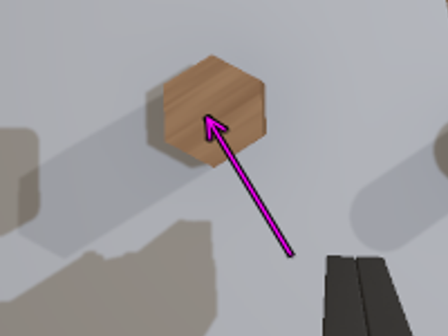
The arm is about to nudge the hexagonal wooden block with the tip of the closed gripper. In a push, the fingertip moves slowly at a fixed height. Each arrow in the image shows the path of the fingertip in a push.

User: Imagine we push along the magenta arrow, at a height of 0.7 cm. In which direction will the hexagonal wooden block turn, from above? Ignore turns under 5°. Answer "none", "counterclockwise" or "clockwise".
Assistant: clockwise
